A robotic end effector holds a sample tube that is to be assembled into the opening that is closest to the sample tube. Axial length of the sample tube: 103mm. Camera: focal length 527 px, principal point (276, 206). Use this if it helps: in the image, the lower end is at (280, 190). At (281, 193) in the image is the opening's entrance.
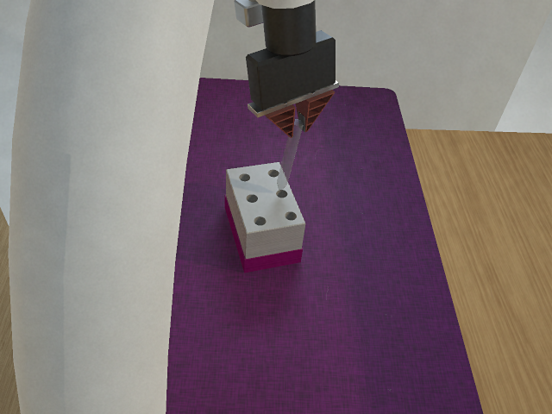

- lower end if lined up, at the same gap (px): (282, 190)
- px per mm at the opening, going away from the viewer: 0.6
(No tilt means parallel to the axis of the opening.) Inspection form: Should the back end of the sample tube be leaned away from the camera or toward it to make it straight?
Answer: The back end should be leaned 3.1° toward the camera.
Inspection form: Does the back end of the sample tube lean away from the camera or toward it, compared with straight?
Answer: The back end leans 3.1° away from the camera.
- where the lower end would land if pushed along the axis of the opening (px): (279, 193)
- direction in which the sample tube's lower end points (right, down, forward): [-0.18, 0.71, 0.68]
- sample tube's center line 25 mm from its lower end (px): (284, 175)
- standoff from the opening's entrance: 6.5 mm
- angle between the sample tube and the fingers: 15.1°
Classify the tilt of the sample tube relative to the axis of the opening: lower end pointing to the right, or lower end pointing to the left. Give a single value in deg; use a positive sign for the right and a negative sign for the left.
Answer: -6.5
